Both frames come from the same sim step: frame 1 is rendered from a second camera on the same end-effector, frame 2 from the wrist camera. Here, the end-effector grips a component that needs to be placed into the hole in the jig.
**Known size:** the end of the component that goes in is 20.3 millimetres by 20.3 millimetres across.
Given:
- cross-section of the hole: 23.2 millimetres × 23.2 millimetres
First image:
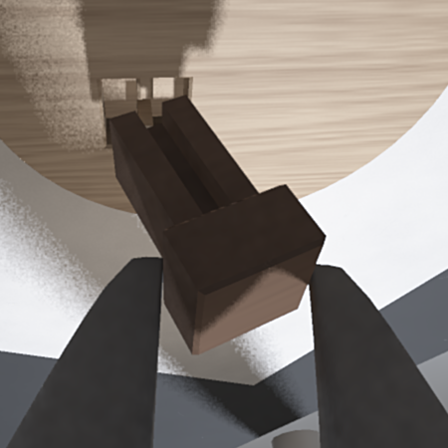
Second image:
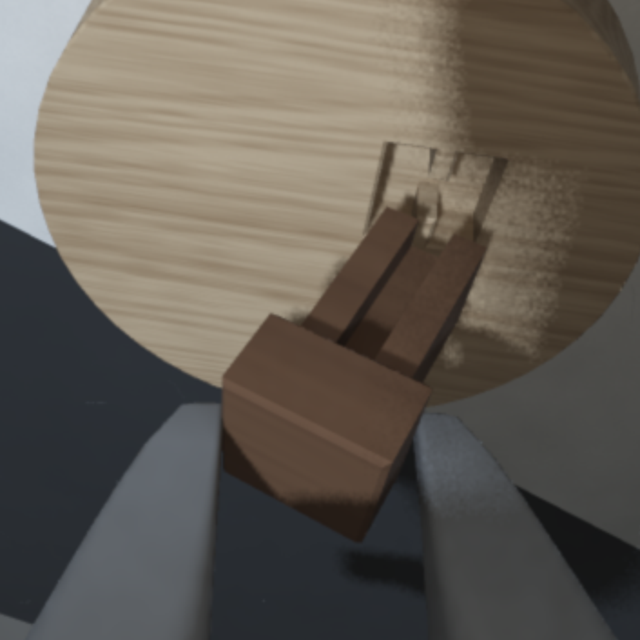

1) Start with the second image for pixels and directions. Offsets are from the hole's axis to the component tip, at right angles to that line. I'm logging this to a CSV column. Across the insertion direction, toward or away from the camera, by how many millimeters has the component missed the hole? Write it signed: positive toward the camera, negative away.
-4.5
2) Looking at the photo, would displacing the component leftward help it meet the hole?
No
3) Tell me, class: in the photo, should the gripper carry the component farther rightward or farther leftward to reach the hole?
It should carry it farther rightward.
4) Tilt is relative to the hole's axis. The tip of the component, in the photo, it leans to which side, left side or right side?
right
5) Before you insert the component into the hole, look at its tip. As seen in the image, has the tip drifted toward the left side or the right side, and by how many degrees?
The right side, 20.8 degrees
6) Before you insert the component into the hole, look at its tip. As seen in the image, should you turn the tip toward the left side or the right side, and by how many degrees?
The left side, 20.8 degrees
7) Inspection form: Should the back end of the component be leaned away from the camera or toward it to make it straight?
The back end should be leaned 4.2° away from the camera.
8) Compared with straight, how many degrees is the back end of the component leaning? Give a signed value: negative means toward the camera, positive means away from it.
-4.2°
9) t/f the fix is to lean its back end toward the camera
false
